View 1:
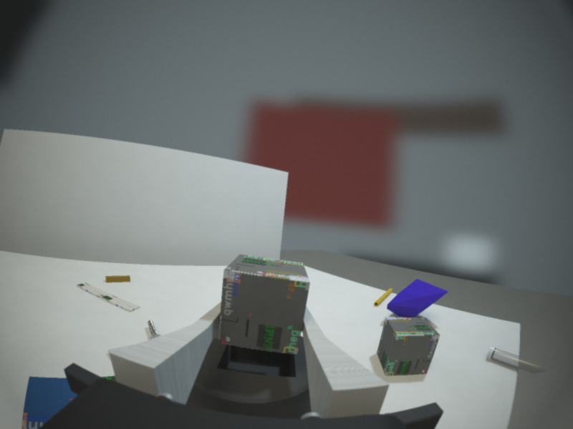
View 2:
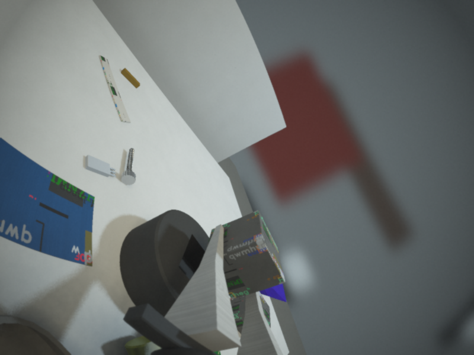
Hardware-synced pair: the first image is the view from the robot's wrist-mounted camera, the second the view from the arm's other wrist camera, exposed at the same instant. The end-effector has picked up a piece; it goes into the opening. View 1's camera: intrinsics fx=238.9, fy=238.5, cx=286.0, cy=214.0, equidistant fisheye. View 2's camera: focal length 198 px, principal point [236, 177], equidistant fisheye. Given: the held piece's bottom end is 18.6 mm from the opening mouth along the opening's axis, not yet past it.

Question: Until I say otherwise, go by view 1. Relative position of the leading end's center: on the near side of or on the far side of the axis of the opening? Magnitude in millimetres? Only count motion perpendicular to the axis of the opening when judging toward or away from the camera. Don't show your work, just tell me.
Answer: 3 mm to the near side
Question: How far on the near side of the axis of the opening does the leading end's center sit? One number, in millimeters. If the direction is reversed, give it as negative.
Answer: +3
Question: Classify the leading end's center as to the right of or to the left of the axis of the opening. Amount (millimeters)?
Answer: 0 mm
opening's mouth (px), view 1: [259, 353]
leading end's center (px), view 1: [260, 331]
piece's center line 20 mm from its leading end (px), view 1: [264, 302]
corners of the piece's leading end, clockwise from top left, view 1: [233, 312], [293, 321], [297, 354], [218, 343]
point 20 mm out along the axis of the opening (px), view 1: [261, 327]
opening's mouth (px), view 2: [201, 268]
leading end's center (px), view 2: [220, 263]
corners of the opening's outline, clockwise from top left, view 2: [192, 233], [218, 268], [213, 304], [178, 266]
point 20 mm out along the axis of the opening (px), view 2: [222, 260]
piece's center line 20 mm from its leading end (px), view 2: [244, 255]
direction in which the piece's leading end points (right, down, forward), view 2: [-0.90, 0.41, 0.15]
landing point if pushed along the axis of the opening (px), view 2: [201, 270]
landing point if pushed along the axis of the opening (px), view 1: [259, 356]
